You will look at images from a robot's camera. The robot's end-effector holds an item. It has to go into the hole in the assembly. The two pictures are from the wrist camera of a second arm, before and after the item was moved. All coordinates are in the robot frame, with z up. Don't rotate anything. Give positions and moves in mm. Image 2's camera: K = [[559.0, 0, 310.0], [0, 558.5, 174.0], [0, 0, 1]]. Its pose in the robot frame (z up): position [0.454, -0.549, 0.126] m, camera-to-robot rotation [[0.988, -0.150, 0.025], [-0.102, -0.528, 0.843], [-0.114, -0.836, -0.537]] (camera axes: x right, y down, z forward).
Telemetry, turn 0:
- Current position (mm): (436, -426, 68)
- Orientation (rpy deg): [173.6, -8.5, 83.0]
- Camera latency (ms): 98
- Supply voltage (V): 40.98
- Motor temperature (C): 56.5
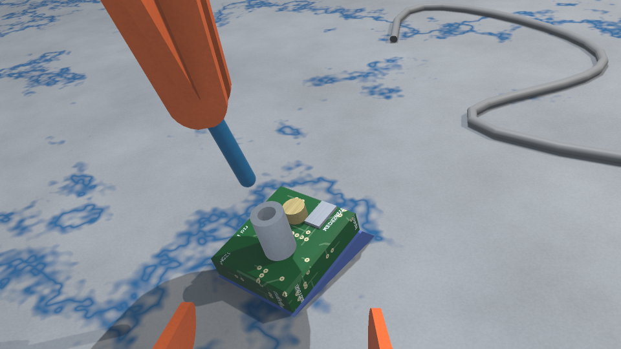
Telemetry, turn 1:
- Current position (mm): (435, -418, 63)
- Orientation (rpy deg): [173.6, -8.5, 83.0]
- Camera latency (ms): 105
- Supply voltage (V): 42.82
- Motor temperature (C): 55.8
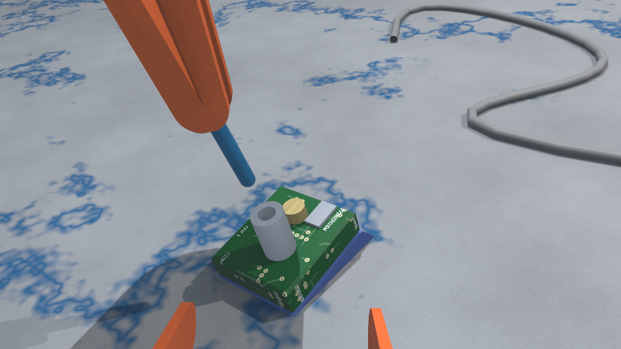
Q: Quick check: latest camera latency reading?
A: 105 ms
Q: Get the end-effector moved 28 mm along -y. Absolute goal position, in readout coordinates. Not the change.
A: (435, -446, 63)
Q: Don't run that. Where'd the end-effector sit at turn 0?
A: (436, -426, 68)
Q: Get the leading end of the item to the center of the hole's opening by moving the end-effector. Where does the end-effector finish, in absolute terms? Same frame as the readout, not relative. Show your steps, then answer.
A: Now at (435, -418, 63)
Move by (3, 2, -12)
x: 435 + 3 = 438
y: -418 + 2 = -416
z: 63 - 12 = 51
Final answer: (438, -416, 51)
